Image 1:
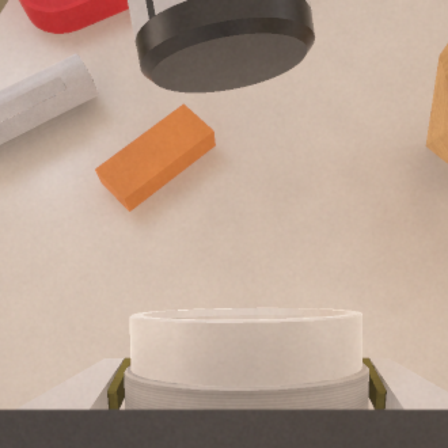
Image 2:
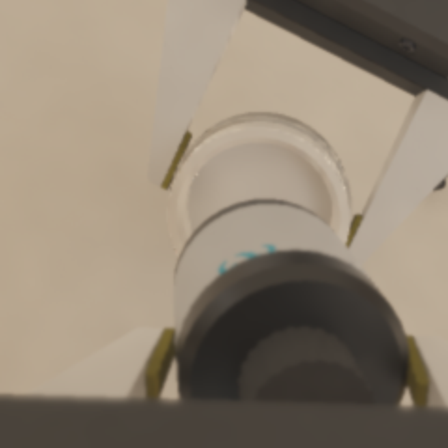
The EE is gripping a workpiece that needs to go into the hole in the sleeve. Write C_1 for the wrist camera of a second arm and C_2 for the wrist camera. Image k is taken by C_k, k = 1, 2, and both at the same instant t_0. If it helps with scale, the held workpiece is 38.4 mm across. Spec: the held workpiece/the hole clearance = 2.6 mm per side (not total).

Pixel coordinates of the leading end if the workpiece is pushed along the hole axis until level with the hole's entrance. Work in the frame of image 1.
(232, 313)

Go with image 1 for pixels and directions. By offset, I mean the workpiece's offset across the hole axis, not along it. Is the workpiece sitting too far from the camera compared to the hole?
No

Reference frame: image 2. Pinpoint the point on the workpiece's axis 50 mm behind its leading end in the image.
(301, 390)

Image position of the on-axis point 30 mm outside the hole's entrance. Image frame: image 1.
(244, 180)

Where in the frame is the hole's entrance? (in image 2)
(258, 219)

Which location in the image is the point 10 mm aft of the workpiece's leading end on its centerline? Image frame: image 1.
(221, 18)

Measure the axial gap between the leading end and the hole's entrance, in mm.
54 mm

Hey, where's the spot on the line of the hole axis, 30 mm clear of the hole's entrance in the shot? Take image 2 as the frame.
(252, 250)

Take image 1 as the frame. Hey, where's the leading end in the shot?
(229, 67)

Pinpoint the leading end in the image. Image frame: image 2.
(261, 282)

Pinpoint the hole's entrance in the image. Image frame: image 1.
(246, 312)

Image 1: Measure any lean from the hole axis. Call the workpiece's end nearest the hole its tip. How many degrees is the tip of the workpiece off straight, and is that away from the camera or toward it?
4°, away from the camera

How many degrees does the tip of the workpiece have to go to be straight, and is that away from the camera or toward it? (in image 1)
4°, toward the camera

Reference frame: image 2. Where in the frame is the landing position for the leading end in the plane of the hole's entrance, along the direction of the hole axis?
(270, 219)

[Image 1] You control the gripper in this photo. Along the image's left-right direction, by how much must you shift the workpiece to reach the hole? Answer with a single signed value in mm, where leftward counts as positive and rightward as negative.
-3 mm

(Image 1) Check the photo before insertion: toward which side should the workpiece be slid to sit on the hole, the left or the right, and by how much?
The right, 3 mm

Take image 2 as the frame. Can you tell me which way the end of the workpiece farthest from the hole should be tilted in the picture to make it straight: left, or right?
Left

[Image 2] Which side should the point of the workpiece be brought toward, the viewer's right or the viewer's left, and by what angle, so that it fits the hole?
The viewer's right, 10°
